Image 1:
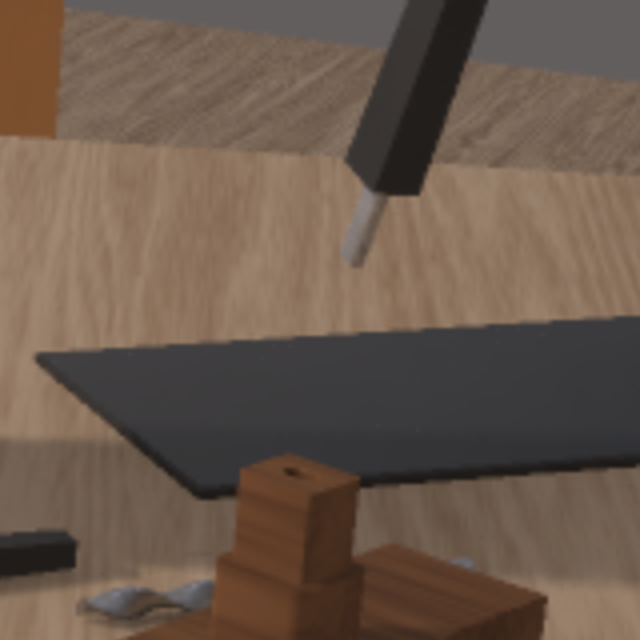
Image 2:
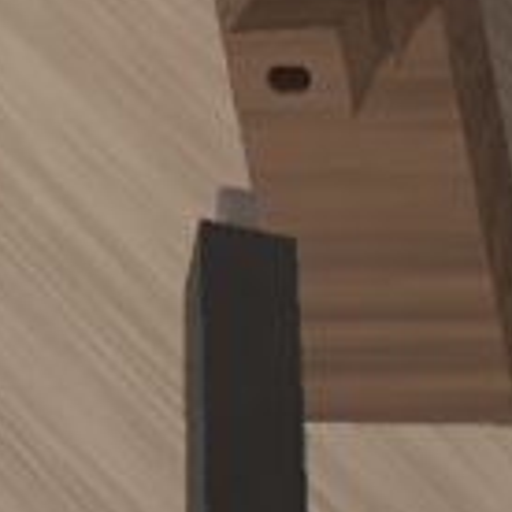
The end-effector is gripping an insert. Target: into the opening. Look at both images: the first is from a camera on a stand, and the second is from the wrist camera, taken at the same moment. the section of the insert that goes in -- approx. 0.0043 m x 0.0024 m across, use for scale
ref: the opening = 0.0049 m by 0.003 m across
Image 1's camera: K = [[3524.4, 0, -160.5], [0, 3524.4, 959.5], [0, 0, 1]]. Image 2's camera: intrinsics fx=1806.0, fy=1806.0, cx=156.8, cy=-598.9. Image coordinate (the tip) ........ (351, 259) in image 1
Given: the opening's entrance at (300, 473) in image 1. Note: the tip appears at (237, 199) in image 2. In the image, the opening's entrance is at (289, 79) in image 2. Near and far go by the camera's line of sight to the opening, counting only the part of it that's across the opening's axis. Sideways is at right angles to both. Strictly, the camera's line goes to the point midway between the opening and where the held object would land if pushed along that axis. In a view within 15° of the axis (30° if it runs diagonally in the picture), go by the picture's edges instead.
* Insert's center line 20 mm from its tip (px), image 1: (403, 120)
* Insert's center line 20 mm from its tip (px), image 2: (241, 321)
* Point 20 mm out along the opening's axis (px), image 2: (238, 171)
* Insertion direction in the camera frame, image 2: [0.31, -0.09, 0.95]
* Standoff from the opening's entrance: 29.4 mm
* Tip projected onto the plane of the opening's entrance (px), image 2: (313, 58)
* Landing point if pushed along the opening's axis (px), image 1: (328, 476)

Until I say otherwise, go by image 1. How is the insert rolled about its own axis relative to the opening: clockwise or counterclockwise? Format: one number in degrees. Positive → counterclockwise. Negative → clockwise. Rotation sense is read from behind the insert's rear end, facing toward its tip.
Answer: -23

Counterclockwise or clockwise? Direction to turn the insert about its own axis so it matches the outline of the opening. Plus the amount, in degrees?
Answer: 23° counterclockwise

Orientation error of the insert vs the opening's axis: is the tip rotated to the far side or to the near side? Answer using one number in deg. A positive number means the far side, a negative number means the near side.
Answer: +10

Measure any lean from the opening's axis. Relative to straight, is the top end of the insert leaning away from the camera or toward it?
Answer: It leans 10 degrees toward the camera.

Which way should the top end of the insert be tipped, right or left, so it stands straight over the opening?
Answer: It should be tipped left.

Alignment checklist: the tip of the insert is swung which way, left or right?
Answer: left

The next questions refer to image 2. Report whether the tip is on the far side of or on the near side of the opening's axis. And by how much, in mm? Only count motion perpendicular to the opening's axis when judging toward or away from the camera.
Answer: 3.5 mm to the near side

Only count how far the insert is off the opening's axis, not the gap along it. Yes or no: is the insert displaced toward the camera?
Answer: Yes
